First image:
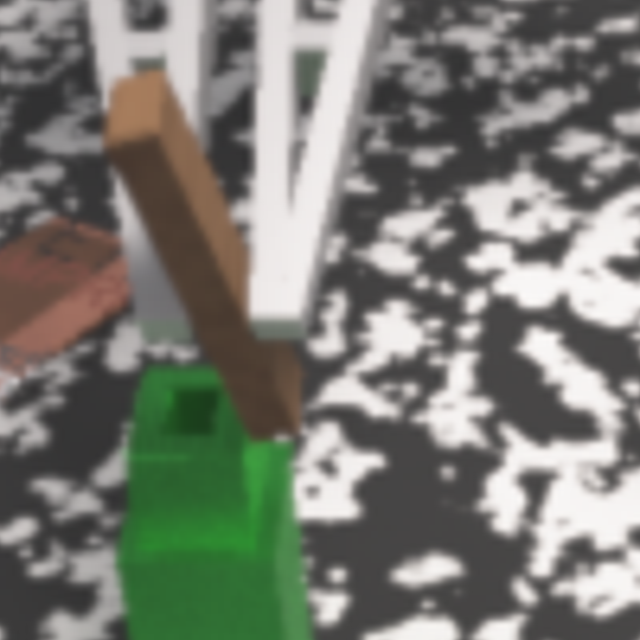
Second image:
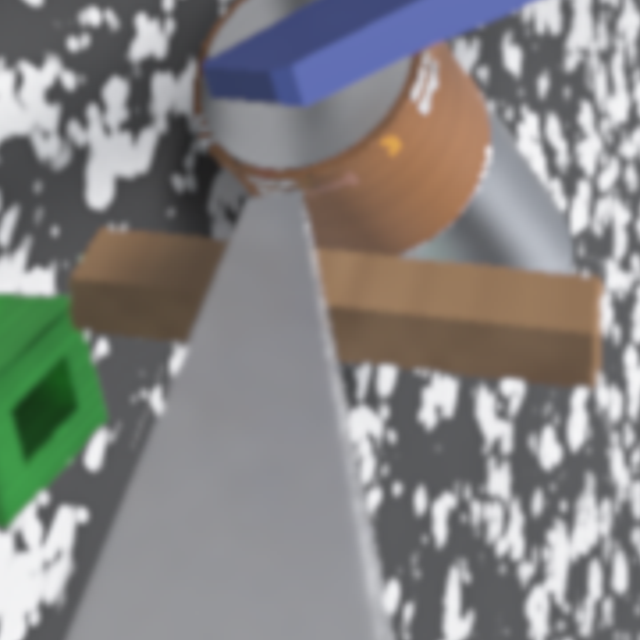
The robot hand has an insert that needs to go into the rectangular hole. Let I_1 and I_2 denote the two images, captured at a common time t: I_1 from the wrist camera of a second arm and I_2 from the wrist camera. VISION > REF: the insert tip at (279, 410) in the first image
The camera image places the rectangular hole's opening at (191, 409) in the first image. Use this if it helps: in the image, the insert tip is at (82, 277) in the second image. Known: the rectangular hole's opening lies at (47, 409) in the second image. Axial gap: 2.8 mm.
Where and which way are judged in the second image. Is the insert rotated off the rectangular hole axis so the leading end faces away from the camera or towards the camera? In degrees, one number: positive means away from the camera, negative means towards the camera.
-18
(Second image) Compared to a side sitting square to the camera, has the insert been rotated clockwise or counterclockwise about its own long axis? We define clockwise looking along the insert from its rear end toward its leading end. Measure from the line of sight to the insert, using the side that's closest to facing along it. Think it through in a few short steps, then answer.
Across its leading end, its midline runs from (81, 256) to (83, 298)
Square to the camera, that would run from (85, 253) to (80, 301)
So it's rolled about 32° counterclockwise
Answer: Counterclockwise
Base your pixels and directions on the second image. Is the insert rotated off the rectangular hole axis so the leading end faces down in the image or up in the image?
Up
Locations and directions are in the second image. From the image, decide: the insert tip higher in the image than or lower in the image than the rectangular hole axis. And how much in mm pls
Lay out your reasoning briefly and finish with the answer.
Leading end at (82, 277), rectangular hole at (47, 409)
Gap along the axis ≈ 2.8 mm
Pushed straight in, it lands at (52, 275)
Its miss has a component of 133.5 px up in the image
Scale that way ≈ 13.73 px/mm
Offset = 133.5 / 13.73 = 9.7 mm
Answer: 9.7 mm higher
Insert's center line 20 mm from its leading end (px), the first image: (206, 259)
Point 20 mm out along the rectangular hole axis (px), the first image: (164, 223)
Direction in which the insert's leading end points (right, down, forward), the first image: [0.27, 0.62, 0.73]
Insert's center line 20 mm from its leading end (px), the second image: (347, 305)
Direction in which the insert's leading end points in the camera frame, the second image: [-0.97, -0.05, 0.25]
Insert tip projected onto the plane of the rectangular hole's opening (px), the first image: (282, 435)
